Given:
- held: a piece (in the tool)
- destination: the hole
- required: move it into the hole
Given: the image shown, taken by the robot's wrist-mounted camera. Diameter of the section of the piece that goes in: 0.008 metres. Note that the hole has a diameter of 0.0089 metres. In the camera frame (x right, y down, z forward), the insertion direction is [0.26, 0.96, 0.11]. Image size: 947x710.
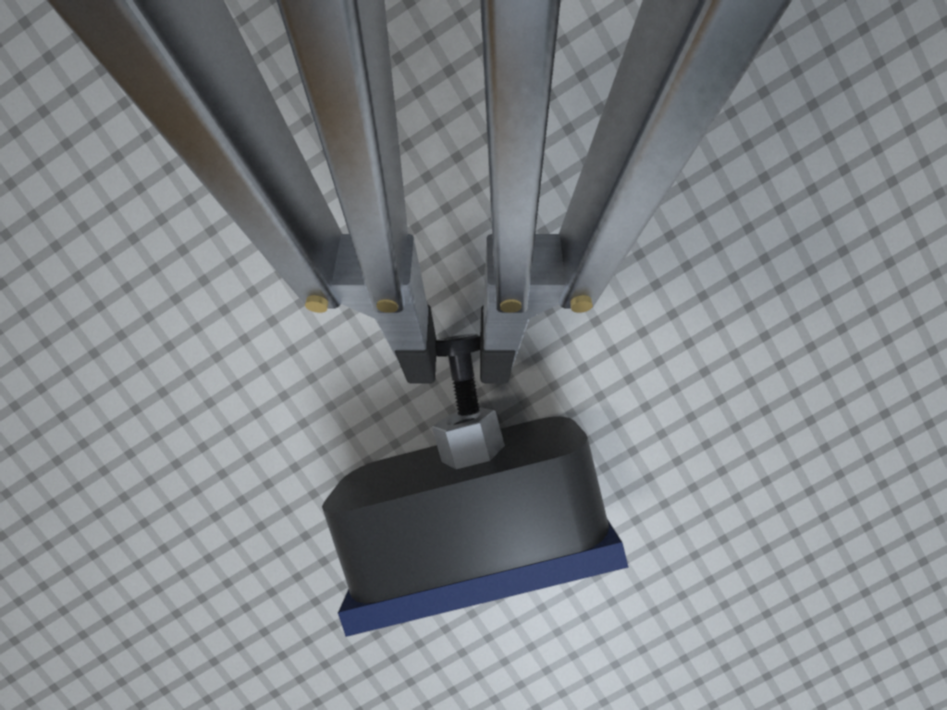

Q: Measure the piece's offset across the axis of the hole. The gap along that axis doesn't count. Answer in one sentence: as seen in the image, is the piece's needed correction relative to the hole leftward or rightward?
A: Its needed correction is leftward.
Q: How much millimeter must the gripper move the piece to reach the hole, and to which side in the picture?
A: 2.3 mm to the left
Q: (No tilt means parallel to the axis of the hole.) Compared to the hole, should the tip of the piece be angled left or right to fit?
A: Right.
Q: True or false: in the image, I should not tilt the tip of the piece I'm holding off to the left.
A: True
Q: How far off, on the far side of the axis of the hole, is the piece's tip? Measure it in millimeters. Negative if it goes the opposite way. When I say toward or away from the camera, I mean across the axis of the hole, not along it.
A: -1.8
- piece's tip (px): (468, 412)
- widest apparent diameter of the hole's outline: 26 px
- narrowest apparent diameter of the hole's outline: 7 px
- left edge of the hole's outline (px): (450, 421)
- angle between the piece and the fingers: 58°
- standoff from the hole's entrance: 1.7 mm
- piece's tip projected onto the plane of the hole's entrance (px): (470, 417)
